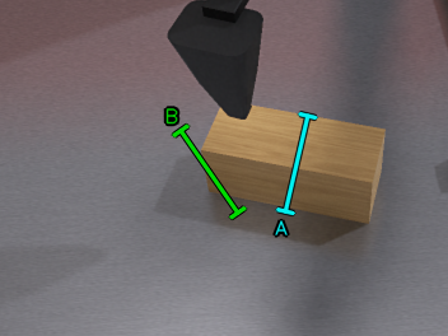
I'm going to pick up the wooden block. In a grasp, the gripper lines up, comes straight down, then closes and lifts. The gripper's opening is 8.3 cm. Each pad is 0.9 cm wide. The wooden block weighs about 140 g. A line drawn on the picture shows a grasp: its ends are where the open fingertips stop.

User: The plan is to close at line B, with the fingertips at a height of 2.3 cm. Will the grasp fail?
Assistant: Yes.
